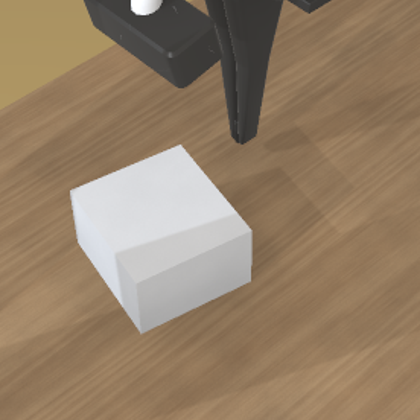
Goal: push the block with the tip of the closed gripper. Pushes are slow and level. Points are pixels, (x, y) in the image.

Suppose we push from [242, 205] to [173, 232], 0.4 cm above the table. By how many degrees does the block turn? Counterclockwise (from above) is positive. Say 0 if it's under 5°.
17
